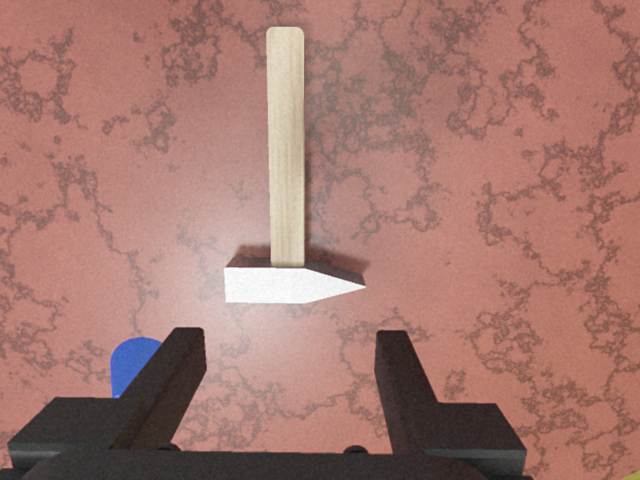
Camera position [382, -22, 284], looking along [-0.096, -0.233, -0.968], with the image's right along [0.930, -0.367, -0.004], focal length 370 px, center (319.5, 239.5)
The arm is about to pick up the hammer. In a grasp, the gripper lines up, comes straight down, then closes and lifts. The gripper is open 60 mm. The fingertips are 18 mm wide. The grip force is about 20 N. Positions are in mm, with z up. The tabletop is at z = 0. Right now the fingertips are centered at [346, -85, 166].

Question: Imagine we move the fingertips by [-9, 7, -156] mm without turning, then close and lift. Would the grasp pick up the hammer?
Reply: Yes.

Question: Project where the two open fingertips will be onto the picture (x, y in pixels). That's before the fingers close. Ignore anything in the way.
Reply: [253, 235] and [332, 236]
